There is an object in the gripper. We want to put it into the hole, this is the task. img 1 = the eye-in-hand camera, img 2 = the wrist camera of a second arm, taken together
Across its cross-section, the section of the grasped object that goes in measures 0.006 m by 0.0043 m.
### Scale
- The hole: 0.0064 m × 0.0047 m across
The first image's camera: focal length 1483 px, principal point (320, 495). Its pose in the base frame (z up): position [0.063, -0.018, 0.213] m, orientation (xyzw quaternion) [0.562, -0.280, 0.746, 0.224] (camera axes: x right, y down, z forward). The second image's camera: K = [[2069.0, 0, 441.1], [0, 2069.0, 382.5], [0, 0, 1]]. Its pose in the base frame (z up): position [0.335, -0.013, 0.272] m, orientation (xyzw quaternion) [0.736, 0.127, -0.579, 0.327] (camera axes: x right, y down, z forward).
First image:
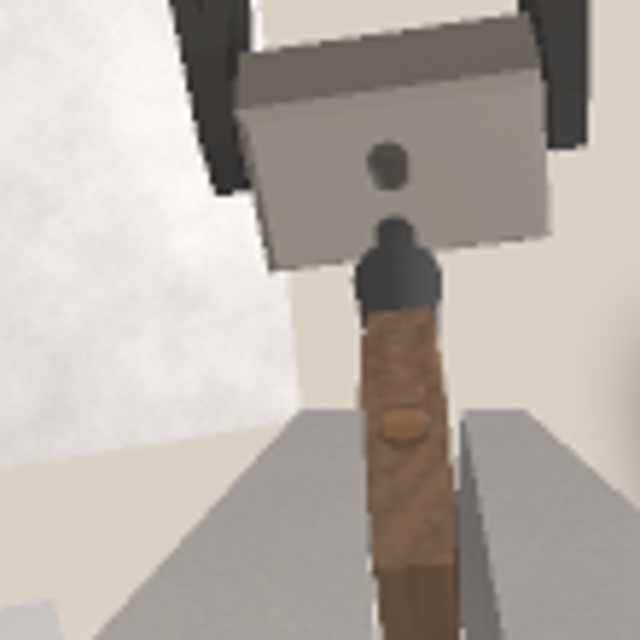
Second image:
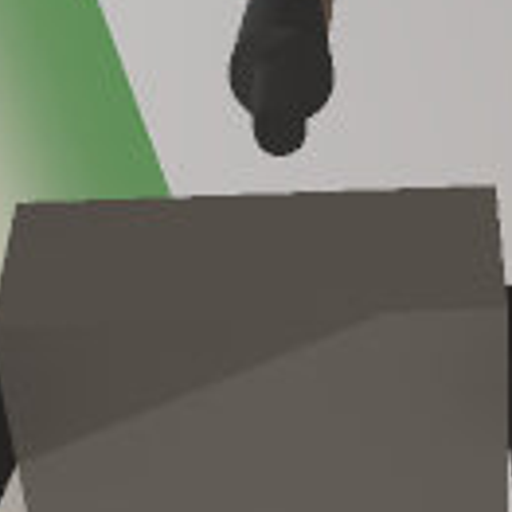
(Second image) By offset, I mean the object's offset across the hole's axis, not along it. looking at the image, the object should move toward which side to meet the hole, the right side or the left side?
the right side
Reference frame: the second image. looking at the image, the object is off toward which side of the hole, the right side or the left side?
the left side
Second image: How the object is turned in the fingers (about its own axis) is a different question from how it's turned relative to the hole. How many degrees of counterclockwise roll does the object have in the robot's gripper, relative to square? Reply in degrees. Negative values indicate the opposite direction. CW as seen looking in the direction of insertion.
7
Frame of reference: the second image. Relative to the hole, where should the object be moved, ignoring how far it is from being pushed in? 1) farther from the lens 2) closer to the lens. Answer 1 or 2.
1
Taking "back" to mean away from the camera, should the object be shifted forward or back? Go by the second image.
back
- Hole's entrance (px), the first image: (387, 168)
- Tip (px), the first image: (395, 236)
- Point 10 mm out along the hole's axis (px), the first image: (390, 213)
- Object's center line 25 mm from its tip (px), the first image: (403, 379)
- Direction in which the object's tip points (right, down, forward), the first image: [0.01, -0.67, 0.75]
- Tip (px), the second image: (278, 130)
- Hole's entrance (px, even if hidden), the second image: (279, 284)
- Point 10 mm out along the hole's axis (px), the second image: (283, 209)
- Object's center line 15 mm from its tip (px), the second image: (283, 37)
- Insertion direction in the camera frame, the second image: [0.03, 0.63, -0.77]
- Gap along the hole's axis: 18.2 mm
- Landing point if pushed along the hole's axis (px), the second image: (272, 262)
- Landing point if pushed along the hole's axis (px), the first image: (389, 151)
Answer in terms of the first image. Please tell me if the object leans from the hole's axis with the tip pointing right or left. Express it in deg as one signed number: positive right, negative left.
0
